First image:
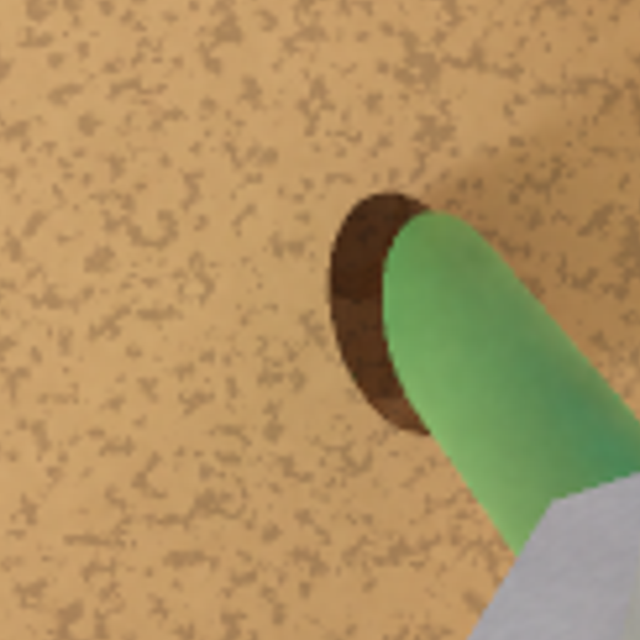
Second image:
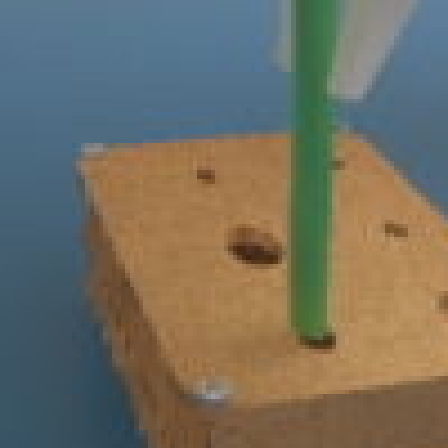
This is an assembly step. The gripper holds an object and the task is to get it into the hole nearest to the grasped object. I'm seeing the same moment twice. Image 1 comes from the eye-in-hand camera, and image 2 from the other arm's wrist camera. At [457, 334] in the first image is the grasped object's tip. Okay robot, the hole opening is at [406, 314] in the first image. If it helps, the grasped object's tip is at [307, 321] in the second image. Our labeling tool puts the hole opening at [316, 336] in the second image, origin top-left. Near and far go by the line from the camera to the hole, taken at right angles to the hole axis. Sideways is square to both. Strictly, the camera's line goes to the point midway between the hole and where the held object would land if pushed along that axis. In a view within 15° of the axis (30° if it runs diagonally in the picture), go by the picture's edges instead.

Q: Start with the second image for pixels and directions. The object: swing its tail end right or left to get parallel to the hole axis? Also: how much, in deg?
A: 0 degrees
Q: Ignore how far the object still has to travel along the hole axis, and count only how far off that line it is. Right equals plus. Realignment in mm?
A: 2 mm
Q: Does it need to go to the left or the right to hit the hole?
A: right
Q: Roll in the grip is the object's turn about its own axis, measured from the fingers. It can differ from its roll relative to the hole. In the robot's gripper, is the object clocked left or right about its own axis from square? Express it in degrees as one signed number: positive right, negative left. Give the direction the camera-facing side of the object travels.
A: -11
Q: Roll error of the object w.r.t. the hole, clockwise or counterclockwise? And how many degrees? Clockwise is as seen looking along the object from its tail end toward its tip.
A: 1 degree counterclockwise
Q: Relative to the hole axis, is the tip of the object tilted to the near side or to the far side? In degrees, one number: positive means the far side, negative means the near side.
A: 6
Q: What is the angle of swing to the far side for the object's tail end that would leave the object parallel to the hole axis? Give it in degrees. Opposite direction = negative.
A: 6
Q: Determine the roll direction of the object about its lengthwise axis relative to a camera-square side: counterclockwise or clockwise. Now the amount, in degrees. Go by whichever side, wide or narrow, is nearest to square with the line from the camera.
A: Hard to tell from this view: somewhere between 2 degrees counterclockwise and 35 degrees counterclockwise. I'd look again from closer, or from another side.
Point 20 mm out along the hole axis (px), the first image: [490, 470]
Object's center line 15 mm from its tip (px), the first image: [524, 421]
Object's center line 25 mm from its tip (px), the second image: [310, 216]
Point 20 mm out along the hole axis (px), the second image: [317, 249]
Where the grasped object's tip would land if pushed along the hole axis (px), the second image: [307, 336]
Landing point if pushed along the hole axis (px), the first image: [443, 308]
